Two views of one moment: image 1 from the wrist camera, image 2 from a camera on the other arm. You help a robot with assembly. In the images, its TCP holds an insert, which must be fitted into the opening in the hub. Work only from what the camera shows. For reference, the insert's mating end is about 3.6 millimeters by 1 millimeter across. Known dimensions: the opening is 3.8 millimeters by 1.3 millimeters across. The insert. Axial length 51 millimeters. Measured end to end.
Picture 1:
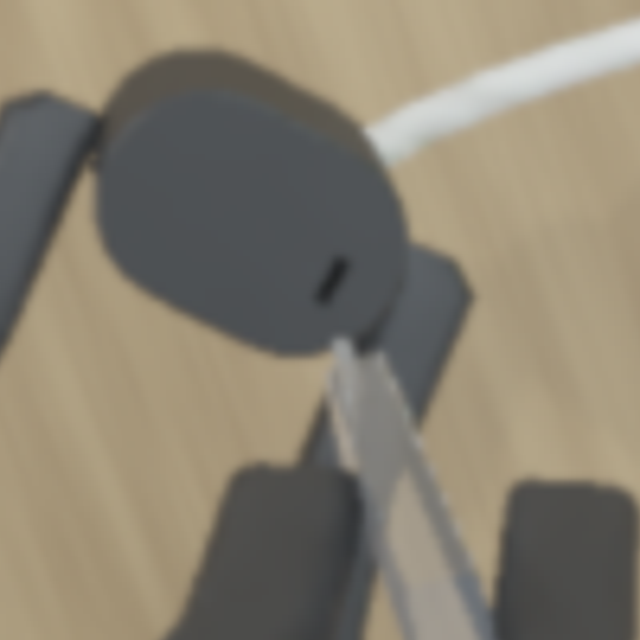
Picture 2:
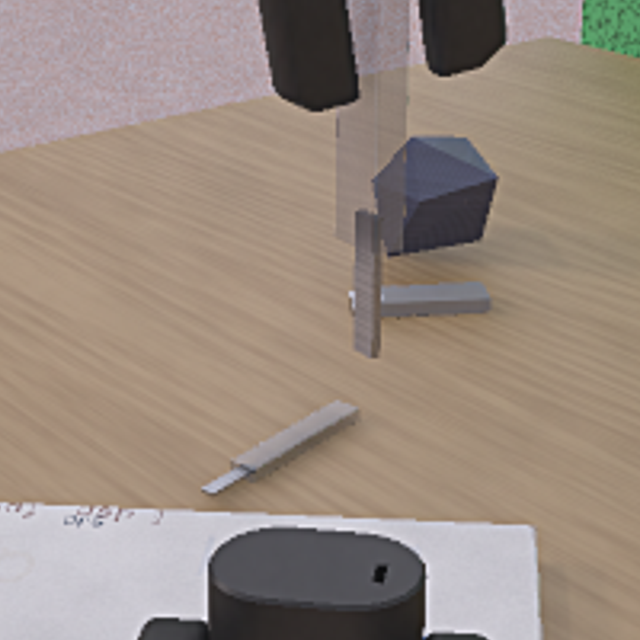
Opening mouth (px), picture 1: [332, 281]
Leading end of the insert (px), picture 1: [344, 365]
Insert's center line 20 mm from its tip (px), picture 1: [380, 457]
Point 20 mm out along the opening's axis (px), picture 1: [358, 361]
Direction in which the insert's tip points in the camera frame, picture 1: [-0.16, -0.09, 0.98]
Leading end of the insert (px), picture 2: [366, 353]
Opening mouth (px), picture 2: [380, 573]
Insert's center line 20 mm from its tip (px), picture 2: [370, 164]
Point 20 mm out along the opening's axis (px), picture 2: [383, 406]
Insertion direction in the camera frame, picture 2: [-0.01, 0.93, 0.36]
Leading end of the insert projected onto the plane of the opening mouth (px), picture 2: [363, 569]
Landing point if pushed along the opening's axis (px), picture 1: [313, 262]
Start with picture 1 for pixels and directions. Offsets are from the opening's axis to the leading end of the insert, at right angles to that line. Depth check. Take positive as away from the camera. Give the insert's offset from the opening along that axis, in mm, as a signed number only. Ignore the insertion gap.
-2
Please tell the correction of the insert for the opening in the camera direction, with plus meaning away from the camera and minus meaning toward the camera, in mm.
+2 mm
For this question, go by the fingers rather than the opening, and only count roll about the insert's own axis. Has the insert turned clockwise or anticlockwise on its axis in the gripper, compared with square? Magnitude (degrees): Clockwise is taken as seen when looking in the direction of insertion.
Unclear from this view: somewhere between 2 degrees clockwise and 29 degrees anticlockwise. A closer look or another angle would help.
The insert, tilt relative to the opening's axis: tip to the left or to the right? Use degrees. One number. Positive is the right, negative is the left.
-1
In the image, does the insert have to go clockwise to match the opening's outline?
Yes.
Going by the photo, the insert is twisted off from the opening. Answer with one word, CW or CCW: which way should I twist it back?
CW
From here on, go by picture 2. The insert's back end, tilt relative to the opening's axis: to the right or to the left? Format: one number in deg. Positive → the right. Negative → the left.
0
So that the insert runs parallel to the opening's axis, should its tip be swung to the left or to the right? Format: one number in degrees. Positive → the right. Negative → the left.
0
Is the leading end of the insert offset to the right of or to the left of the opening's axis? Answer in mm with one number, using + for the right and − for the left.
-2
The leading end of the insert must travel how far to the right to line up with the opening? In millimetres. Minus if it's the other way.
2
